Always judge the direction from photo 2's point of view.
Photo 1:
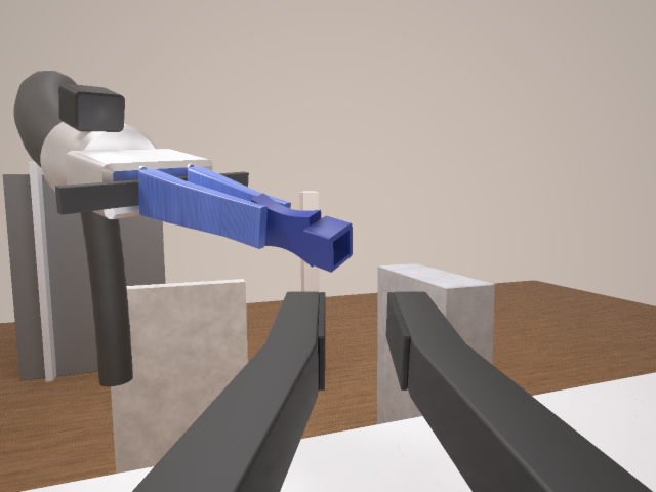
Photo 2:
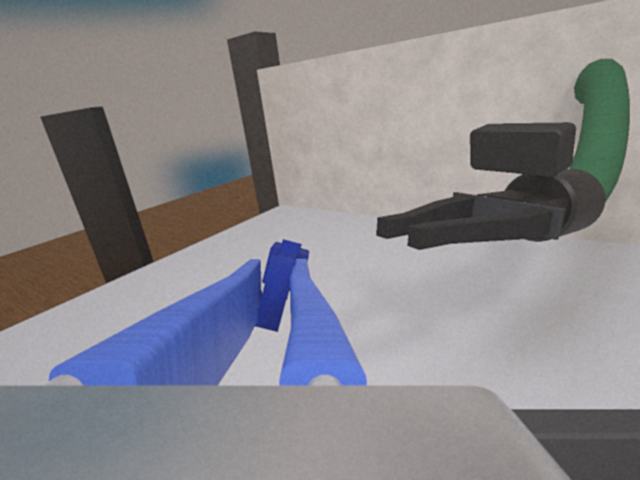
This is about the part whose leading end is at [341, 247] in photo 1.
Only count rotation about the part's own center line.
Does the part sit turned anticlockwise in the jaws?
no

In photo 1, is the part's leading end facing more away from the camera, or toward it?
toward

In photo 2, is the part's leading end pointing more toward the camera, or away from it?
away
